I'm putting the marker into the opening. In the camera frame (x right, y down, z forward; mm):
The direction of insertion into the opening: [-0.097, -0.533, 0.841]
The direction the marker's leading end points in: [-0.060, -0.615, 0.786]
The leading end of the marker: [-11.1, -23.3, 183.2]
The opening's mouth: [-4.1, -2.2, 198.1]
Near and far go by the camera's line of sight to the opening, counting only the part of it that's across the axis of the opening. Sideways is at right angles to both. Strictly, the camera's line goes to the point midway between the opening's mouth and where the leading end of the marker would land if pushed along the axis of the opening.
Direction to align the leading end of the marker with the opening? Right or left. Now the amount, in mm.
Right, 4.6 mm

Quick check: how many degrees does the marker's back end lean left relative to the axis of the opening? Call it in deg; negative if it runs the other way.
2.6

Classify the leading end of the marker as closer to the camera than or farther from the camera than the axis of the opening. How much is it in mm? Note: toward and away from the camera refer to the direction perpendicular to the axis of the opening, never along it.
Closer, 26.4 mm

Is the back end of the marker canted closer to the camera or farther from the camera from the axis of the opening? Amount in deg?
Farther, 5.5°
